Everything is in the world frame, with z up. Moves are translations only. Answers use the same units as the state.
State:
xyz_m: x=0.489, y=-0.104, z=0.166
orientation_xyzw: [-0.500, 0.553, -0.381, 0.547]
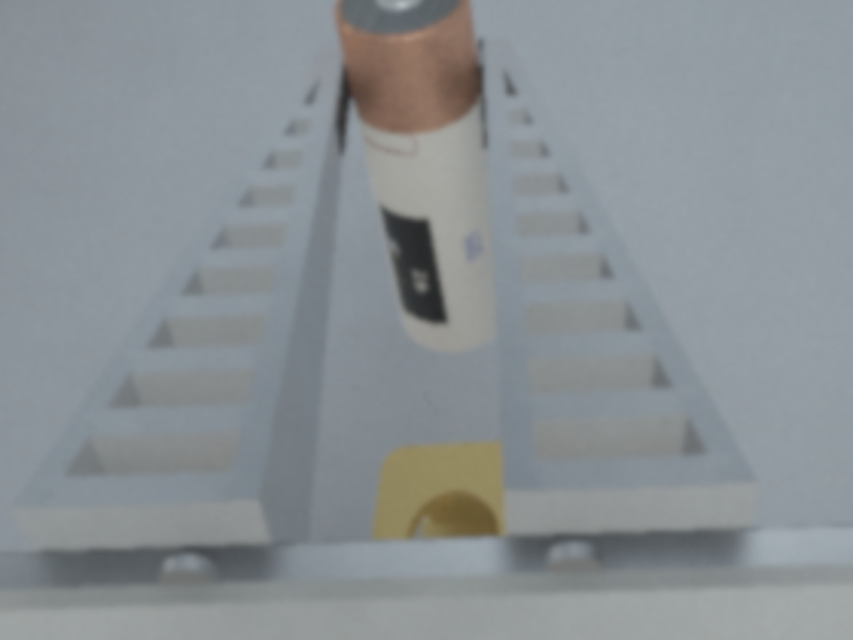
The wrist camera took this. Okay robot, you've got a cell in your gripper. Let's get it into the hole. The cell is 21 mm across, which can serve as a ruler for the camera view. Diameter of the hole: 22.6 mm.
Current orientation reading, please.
[-0.500, 0.553, -0.381, 0.547]

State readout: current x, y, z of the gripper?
x=0.489, y=-0.104, z=0.166

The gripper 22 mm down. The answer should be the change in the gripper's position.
x=0.000, y=0.000, z=-0.022

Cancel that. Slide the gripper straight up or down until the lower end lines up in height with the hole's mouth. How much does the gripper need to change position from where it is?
x=0.000, y=0.000, z=-0.073
